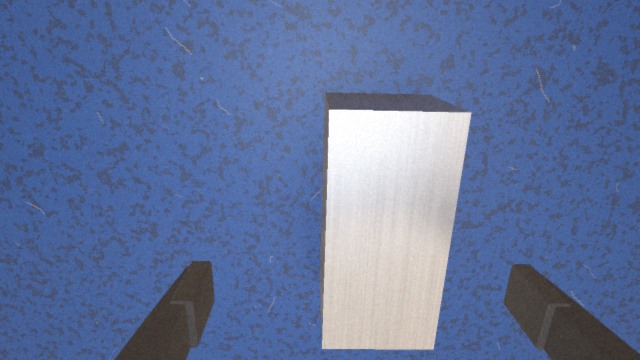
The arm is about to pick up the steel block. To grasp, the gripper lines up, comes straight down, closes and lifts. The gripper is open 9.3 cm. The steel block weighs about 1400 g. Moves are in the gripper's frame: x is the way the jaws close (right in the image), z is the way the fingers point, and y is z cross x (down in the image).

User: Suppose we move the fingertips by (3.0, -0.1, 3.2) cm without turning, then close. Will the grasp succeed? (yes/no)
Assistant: yes

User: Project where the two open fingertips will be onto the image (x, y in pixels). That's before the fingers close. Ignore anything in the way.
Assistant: (311, 231) and (544, 234)

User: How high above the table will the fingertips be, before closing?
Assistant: 2.6 cm

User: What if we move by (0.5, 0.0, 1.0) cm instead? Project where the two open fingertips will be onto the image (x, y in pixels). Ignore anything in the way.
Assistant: (236, 264) and (508, 267)
